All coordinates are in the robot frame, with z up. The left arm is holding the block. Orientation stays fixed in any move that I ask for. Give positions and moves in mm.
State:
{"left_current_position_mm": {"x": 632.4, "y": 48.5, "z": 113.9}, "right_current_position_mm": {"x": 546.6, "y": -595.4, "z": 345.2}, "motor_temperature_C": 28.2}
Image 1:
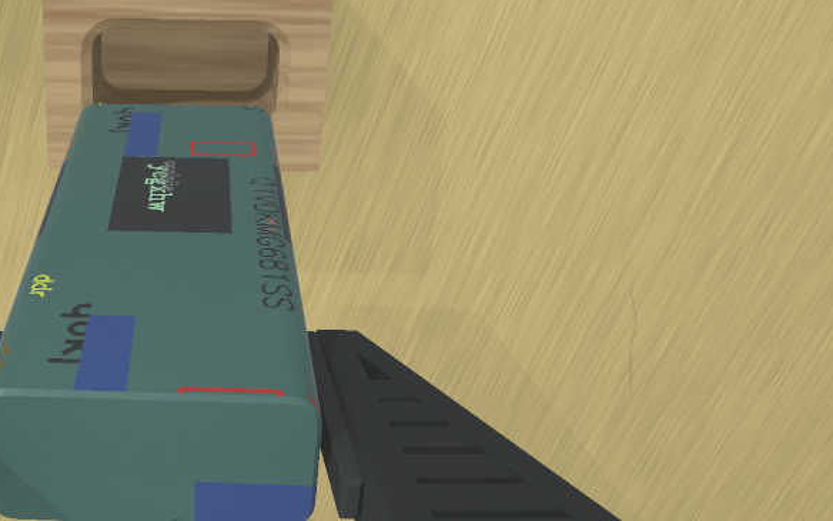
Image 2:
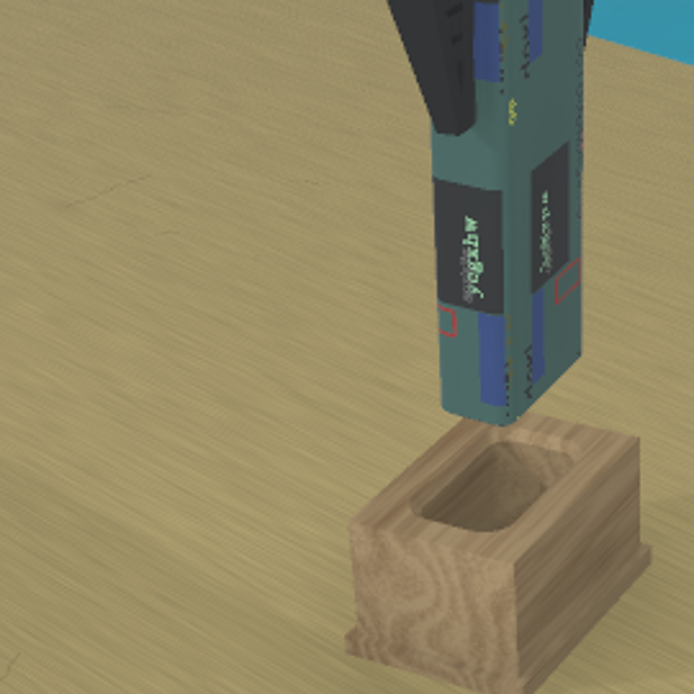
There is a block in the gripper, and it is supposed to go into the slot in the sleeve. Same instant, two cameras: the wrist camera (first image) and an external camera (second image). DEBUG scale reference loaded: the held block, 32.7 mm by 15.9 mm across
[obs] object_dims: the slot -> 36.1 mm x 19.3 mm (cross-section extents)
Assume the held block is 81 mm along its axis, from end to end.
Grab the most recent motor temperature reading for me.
28.2 C
